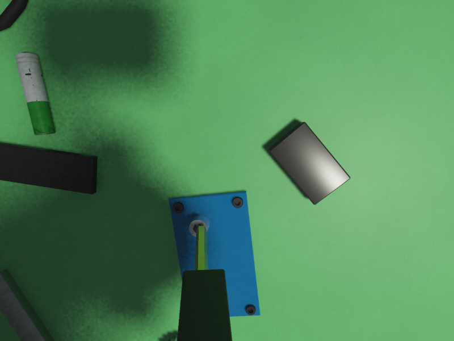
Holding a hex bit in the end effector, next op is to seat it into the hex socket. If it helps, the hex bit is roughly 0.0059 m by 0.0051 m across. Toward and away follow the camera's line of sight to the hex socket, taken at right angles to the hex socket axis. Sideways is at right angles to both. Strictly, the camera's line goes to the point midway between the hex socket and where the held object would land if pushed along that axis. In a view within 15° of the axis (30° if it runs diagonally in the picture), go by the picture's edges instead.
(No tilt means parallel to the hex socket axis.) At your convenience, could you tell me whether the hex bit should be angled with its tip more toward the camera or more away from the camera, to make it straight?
Away

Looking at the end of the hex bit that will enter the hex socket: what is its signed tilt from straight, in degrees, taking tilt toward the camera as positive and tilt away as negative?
7°

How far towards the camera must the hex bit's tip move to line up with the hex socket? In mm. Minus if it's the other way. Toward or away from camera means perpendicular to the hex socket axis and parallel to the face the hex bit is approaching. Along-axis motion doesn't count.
-1.8

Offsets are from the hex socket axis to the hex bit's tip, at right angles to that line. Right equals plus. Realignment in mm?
-1.9 mm

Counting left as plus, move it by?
1.9 mm

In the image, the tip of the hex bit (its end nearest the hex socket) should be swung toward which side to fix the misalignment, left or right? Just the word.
right

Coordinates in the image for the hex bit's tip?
[201, 229]

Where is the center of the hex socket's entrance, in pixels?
[198, 228]

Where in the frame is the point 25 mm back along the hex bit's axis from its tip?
[201, 260]

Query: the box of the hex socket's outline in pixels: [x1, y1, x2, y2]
[193, 224, 203, 233]

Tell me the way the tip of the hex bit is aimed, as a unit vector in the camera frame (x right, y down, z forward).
[-0.09, -0.39, 0.92]

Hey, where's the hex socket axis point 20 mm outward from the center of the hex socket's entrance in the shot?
[190, 244]

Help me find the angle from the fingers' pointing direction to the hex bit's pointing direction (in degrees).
0 deg

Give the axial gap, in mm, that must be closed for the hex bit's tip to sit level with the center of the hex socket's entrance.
2.7 mm

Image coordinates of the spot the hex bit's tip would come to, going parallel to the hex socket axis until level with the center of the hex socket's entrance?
[202, 227]
